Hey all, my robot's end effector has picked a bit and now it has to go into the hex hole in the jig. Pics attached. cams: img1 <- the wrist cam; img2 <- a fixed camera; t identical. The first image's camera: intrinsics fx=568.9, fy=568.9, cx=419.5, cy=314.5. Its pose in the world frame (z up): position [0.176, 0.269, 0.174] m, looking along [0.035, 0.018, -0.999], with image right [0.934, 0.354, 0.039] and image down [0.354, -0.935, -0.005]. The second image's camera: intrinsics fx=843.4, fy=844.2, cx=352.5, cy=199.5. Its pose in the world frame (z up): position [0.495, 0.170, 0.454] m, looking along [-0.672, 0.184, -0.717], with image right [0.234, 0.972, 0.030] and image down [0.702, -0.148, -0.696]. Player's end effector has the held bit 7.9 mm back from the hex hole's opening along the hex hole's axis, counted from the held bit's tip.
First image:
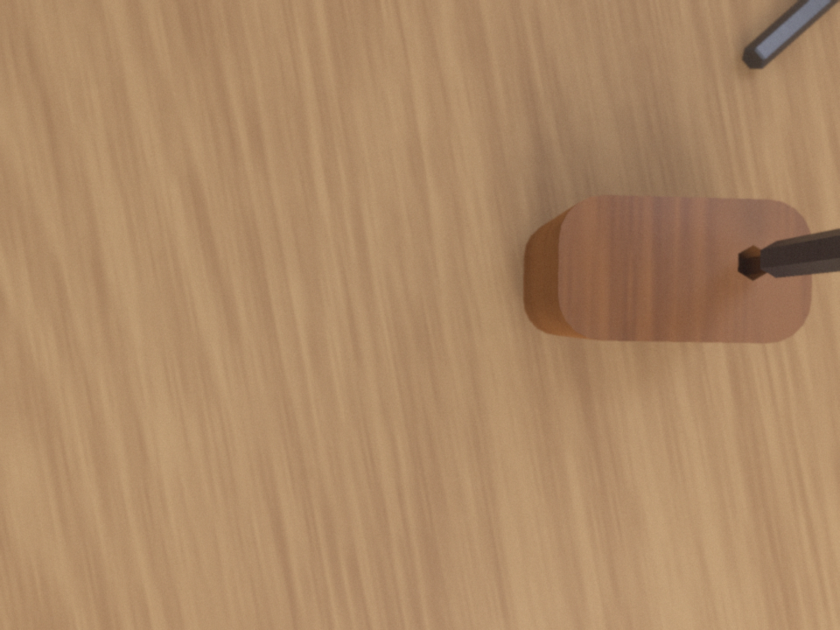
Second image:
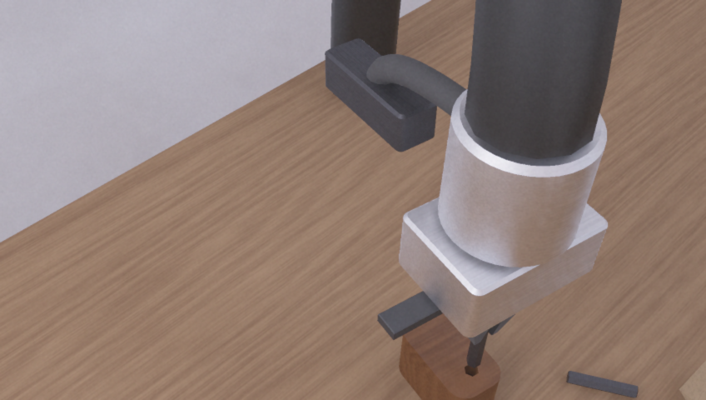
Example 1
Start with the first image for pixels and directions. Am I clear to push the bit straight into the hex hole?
Yes. It's lined up and straight, so push it straight in.
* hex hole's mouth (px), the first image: [753, 263]
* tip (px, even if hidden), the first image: [774, 259]
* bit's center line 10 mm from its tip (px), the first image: [805, 255]
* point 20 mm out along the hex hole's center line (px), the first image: [813, 253]
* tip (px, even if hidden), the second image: [473, 362]
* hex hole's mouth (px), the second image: [471, 370]
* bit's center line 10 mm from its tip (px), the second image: [475, 352]
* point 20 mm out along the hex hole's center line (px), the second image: [476, 350]
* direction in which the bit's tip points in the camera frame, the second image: [-0.03, 0.70, 0.72]
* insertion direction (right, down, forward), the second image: [-0.03, 0.70, 0.72]
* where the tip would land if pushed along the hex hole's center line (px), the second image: [471, 370]
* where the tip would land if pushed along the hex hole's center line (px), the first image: [753, 263]
